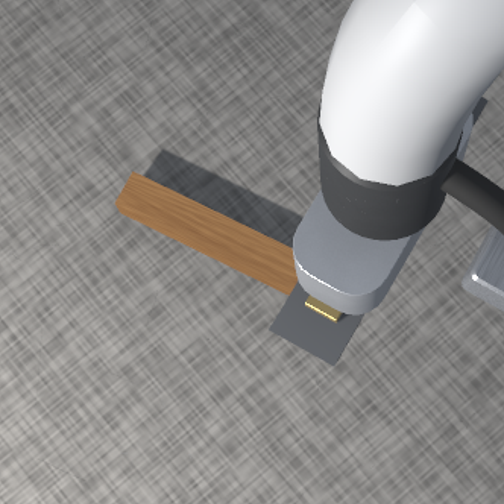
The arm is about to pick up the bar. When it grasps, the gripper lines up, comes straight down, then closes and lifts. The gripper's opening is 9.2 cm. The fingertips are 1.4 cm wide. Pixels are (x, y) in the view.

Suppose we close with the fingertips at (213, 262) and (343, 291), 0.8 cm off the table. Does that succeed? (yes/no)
no
